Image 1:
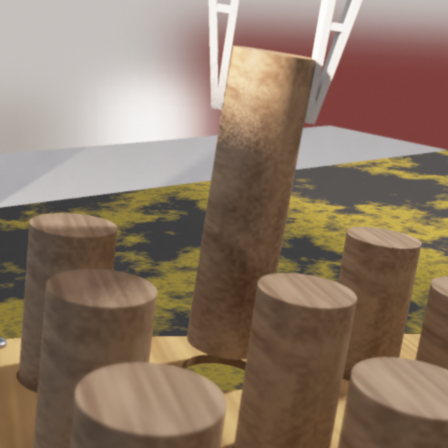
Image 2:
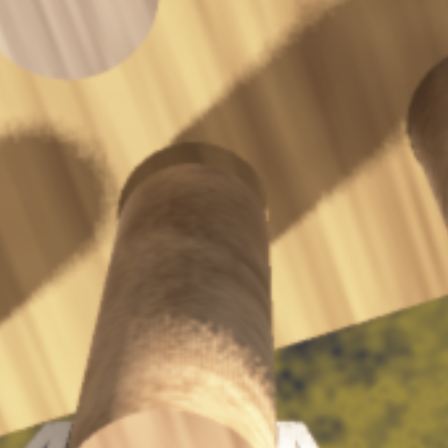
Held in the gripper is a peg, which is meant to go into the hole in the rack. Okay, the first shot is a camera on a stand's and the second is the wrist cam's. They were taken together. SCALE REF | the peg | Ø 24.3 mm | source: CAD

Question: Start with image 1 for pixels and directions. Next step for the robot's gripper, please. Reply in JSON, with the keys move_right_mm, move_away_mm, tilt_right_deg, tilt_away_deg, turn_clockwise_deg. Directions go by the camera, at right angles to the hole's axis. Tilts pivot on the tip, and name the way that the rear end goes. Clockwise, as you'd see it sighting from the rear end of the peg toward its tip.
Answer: {"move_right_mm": 0.0, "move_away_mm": -0.1, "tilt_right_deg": -1, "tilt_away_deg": 1, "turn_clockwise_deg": 0}
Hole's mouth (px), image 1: (221, 371)
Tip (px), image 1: (225, 341)
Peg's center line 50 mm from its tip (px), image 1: (250, 188)
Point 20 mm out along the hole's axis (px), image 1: (229, 312)
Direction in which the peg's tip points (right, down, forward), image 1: [-0.16, 0.96, 0.24]
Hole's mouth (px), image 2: (193, 215)
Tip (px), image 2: (193, 236)
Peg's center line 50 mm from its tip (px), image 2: (181, 362)
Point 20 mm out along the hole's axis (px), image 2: (193, 258)
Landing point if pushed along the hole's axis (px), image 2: (193, 215)
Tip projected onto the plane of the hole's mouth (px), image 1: (221, 371)
